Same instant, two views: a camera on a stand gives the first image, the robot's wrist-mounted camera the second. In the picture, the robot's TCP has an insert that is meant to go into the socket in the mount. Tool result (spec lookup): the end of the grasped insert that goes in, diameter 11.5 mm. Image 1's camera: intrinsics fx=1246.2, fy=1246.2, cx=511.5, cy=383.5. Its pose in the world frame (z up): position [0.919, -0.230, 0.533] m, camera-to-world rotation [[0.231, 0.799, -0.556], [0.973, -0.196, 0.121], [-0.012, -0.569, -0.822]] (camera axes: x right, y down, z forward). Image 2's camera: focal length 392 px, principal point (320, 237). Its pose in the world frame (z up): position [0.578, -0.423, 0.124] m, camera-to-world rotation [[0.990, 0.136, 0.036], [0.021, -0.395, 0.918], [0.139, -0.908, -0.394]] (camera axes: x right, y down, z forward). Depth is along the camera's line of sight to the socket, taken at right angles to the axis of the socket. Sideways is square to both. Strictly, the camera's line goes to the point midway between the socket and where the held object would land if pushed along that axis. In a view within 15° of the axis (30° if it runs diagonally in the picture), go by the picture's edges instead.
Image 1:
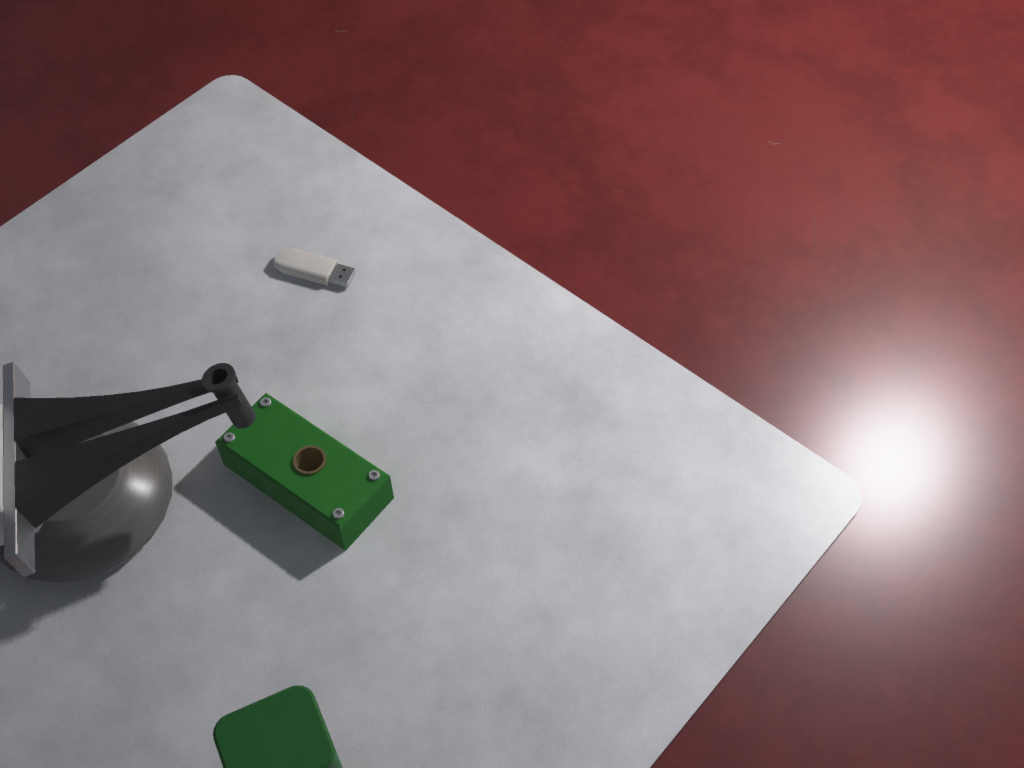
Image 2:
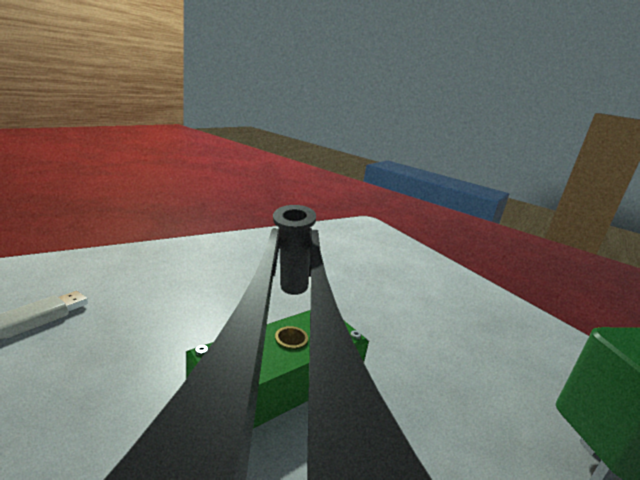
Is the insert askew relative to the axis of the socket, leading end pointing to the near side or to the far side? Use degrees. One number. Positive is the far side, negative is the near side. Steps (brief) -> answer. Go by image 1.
Leading end at (244, 418)
30 mm back along its center line: (220, 380)
If it were straight, that would be at (231, 382)
The difference has a component of 6.1 px to the far side
At about 1.77 px/mm, that's 6.1 / 1.77 = 3.4 mm
Its tail end leans asin(3.4 / 30) = 7° that way, so its leading end points to the near side
Answer: -7
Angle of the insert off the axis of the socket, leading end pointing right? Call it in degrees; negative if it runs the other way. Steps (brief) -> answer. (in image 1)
Leading end at (244, 418)
30 mm back along its center line: (220, 380)
If it were straight, that would be at (231, 382)
The difference has a component of 10.3 px left
At about 2.26 px/mm, that's 10.3 / 2.26 = 4.6 mm
Its tail end leans asin(4.6 / 30) = 9° that way, so its leading end points right
Answer: 9
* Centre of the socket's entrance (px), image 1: (309, 459)
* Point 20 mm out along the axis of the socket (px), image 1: (303, 438)
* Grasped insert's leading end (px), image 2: (294, 285)
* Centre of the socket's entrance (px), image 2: (291, 336)
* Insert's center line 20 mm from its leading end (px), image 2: (294, 244)
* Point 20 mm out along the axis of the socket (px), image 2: (296, 303)
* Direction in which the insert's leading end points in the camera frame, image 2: [-0.04, 0.84, 0.54]
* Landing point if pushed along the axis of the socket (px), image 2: (283, 369)
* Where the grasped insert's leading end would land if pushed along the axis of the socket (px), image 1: (260, 466)
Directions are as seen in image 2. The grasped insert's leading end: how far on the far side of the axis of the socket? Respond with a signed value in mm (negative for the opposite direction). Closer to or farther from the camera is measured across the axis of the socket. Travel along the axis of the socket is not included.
-24.3
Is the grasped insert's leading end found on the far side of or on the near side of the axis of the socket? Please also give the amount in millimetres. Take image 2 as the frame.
Near side, 24.3 mm
